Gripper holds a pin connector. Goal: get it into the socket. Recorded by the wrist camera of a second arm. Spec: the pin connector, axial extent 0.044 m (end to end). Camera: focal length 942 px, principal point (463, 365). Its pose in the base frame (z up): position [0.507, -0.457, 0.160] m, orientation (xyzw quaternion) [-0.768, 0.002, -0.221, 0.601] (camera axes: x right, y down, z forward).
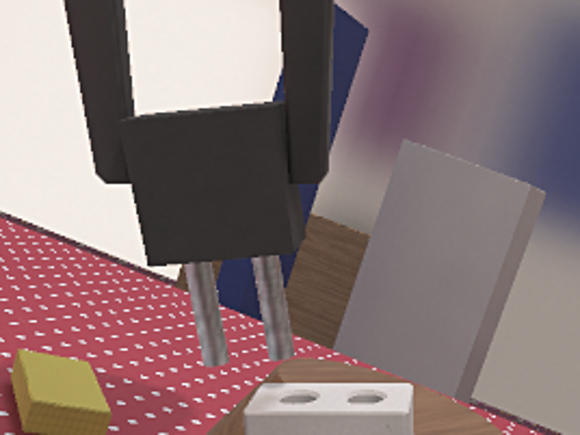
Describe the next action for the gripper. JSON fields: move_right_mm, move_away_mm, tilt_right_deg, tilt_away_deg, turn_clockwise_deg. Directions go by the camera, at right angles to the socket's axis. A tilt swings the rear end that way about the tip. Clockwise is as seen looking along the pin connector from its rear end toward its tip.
{"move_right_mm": 14.2, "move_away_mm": -7.9, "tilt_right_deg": 6, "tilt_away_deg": 1, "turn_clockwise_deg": 0}

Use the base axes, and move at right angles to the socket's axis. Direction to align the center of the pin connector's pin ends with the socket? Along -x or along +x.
+x

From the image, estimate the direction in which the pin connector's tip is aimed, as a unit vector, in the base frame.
[0.44, 0.02, -0.90]

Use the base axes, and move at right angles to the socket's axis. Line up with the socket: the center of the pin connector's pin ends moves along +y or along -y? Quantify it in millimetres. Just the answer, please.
-y, 9.0 mm

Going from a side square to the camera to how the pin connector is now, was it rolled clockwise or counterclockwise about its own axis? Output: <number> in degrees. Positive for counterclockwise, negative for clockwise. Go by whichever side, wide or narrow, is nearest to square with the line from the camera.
-15

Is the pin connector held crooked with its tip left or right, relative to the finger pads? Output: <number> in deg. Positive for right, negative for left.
5

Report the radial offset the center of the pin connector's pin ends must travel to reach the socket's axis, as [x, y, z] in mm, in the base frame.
[12.6, -9.0, 4.7]

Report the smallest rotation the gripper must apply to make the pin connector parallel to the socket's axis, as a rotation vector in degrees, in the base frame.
[-1, 6, 0]
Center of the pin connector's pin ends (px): (249, 359)
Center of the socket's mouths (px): (331, 396)
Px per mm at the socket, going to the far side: 1.8
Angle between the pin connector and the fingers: 6°
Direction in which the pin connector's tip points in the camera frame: [0.09, 0.94, 0.33]
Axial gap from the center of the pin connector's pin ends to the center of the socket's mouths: 5.4 mm
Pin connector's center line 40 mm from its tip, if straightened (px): (233, 133)
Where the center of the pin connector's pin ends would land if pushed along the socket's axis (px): (251, 387)
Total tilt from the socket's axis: 6°
